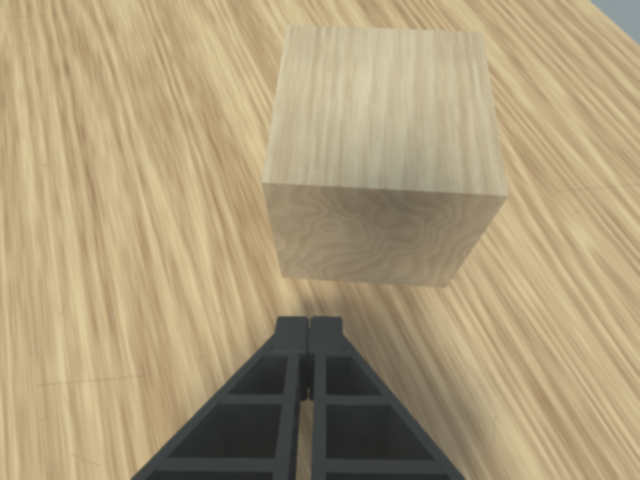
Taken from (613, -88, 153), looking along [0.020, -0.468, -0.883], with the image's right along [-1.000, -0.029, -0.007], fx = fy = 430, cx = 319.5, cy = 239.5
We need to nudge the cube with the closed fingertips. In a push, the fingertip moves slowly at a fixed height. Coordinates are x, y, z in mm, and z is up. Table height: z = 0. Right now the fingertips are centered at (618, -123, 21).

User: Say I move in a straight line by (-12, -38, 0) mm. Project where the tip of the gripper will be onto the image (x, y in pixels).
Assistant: (348, 233)

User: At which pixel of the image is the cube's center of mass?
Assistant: (372, 166)

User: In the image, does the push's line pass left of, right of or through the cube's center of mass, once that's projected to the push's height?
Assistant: Through it

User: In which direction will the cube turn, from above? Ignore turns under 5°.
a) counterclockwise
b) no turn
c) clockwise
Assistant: b

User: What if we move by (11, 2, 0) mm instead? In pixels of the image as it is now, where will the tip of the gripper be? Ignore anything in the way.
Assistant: (273, 346)

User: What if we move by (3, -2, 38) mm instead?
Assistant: (294, 287)
